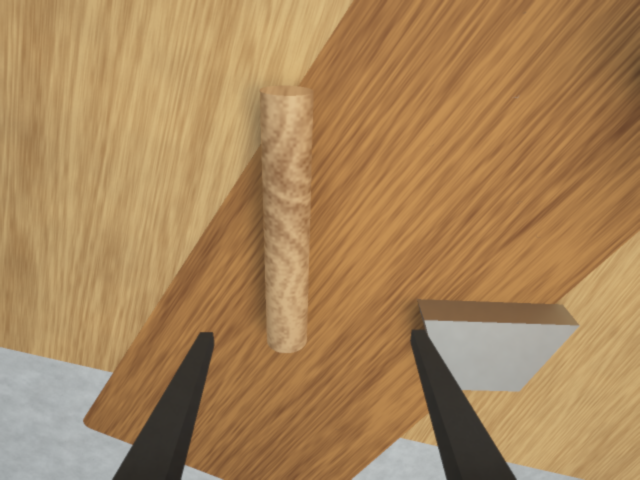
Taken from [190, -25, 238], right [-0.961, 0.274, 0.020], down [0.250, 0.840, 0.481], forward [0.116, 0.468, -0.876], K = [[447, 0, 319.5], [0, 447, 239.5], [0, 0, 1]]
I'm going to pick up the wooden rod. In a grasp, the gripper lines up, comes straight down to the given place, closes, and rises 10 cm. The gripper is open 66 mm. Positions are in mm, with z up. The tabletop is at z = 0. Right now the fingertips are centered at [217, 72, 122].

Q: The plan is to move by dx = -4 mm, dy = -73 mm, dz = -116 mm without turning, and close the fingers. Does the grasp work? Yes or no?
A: No

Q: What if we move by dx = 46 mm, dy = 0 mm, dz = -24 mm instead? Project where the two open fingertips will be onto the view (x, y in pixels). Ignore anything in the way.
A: [116, 321] and [284, 319]

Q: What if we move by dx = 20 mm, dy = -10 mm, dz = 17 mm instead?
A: [125, 366] and [349, 363]

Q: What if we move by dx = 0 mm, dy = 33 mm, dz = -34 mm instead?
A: [257, 339] and [408, 337]

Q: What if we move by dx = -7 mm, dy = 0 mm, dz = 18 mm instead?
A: [225, 373] and [447, 370]

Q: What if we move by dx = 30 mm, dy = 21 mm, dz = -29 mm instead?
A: [179, 342] and [336, 341]

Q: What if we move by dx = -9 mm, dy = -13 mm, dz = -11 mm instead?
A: [228, 281] and [423, 279]

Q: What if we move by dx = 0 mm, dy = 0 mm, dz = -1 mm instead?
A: [214, 335] and [410, 332]

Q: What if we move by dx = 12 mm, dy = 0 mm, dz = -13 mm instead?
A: [188, 321] and [370, 318]
